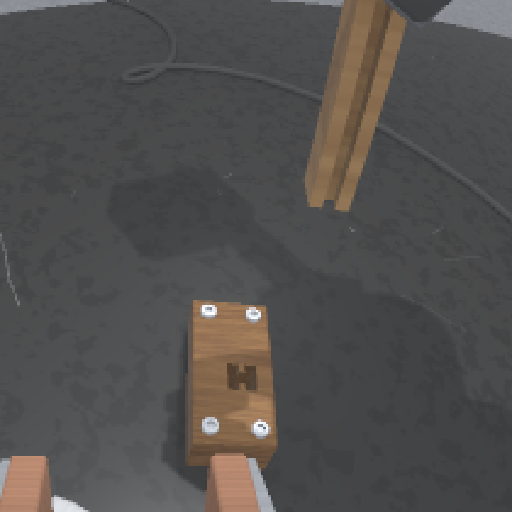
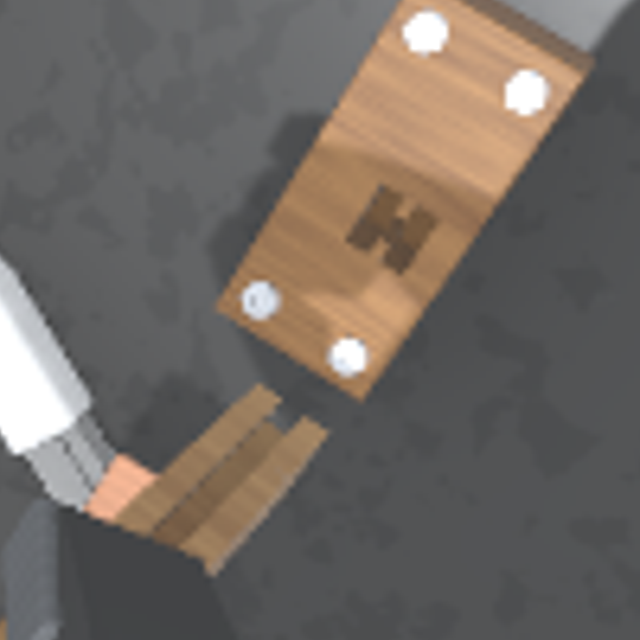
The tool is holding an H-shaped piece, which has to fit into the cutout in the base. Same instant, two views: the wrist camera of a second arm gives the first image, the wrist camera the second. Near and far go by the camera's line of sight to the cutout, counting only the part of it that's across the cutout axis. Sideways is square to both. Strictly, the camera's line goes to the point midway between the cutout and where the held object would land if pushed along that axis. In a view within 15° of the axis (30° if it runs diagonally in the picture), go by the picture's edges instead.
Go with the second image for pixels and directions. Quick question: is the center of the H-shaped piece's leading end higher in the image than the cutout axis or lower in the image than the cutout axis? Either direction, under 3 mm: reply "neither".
lower
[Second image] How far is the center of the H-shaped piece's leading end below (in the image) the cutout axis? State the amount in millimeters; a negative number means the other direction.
3.8
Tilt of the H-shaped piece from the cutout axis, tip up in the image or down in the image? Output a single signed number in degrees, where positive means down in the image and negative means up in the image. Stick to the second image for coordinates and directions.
0
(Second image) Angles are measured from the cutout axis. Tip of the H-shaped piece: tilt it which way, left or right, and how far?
4° to the left
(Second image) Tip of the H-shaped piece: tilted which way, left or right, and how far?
4° to the right
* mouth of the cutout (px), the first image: (242,377)
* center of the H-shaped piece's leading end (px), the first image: (325,195)
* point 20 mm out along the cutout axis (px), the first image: (255,342)
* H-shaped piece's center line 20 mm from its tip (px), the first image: (346,122)
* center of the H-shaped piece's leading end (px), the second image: (270,439)
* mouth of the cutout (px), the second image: (391,230)
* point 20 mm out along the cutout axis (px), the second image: (364,263)
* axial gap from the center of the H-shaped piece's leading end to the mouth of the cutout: 80.7 mm
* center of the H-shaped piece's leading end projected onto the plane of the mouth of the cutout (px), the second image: (404,257)
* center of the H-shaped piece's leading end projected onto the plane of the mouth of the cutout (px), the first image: (253,384)
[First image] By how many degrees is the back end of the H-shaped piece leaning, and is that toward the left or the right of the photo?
3°, toward the left.
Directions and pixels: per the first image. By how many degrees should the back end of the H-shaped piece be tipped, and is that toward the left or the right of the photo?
3°, toward the right.
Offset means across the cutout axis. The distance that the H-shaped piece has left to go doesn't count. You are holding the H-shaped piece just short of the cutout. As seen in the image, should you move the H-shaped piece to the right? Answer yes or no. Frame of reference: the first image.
No
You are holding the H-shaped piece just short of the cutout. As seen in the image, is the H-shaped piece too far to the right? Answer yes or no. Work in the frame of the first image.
Yes
